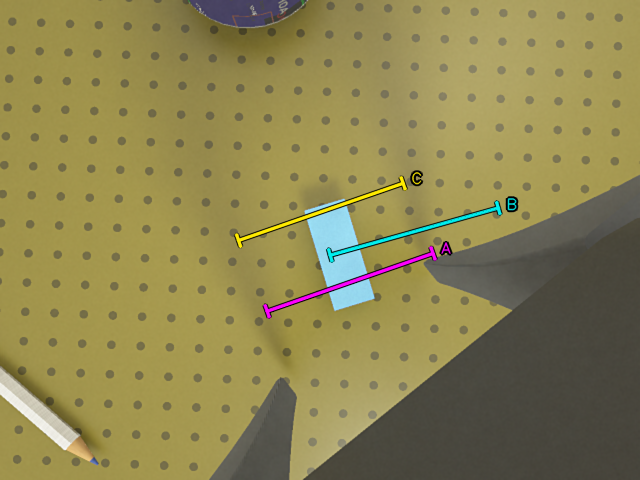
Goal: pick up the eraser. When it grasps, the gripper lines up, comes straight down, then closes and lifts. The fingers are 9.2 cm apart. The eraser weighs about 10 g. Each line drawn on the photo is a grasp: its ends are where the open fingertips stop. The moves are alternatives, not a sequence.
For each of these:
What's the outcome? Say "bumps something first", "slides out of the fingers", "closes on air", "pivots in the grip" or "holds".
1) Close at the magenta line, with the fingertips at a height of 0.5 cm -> holds
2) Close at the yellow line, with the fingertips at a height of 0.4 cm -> holds
